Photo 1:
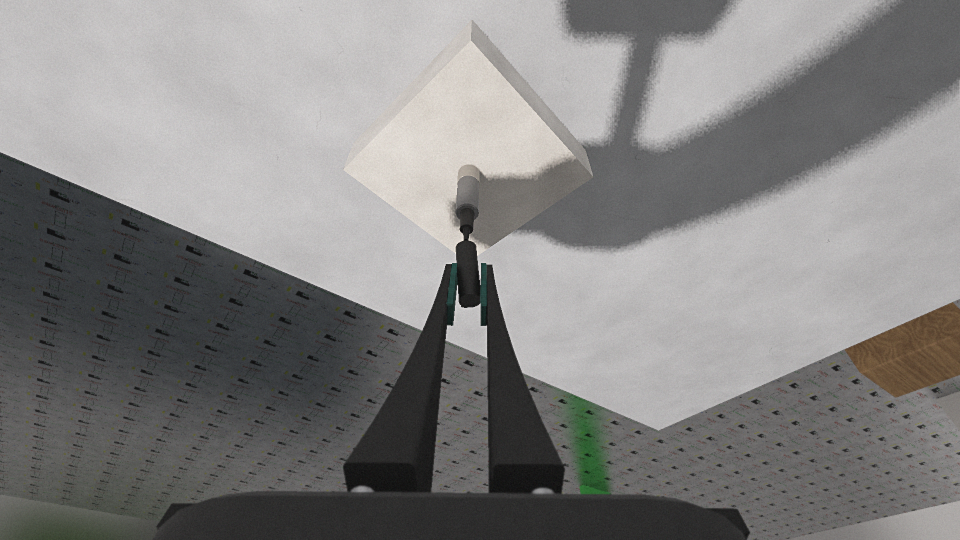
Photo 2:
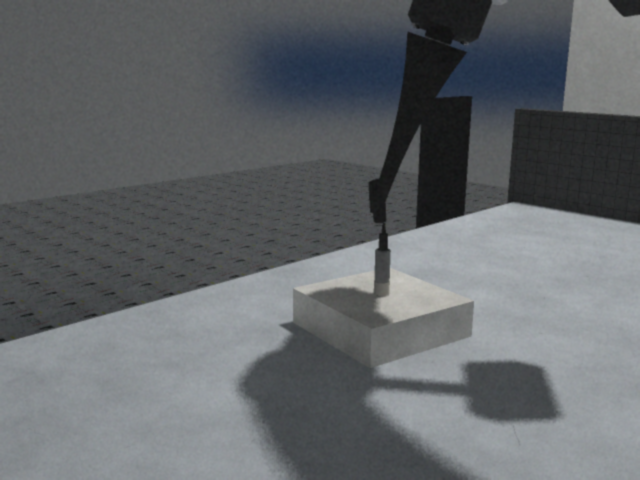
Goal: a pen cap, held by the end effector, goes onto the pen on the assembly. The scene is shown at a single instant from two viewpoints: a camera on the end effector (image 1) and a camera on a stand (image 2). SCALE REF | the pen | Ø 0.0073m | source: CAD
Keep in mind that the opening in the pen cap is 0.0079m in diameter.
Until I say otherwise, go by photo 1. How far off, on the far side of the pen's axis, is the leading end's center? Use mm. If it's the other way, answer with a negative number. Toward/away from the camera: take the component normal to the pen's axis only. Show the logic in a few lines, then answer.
Photo 1: leading end at (465, 247), pen at (466, 240)
Photo 2: leading end at (380, 221), pen at (383, 223)
Let g be the gap along the axis, d the offset away from photo 1's camera, and s the offset to the right in photo 1
s ≈ 0.1 mm
In photo 1 it looks 3.0 mm out along the axis: 0.67 g + 0.75 d = 3.0
In photo 2 it looks 1.3 mm out along the axis: 0.97 g + 0.03 d - 0.24 s = 1.3
Solving: g = 1.3 mm, d = 2.9 mm
Answer: 2.9
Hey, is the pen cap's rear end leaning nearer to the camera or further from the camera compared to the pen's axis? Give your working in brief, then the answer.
Leading end at (465, 247)
30 mm back along its center line: (470, 298)
If it were straight, that would be at (463, 294)
The difference has a component of 3.4 px further from the camera
At about 1.54 px/mm, that's 3.4 / 1.54 = 2.2 mm
Its rear end leans asin(2.2 / 30) = 4° that way, so its leading end points nearer to the camera
Answer: Further
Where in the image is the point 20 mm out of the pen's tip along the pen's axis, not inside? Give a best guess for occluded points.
(464, 271)
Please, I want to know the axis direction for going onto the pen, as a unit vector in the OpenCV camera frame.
[0.01, -0.71, 0.70]
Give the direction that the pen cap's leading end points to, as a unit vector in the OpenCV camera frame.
[-0.08, -0.76, 0.64]
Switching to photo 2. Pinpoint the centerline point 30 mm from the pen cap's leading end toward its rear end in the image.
(377, 182)
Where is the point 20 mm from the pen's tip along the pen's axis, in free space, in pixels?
(384, 197)
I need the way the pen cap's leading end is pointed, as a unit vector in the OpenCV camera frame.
[0.08, 0.94, 0.33]
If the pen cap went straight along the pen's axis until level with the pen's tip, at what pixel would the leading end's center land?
(379, 223)
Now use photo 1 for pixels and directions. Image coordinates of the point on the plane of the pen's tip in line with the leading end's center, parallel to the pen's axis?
(466, 245)
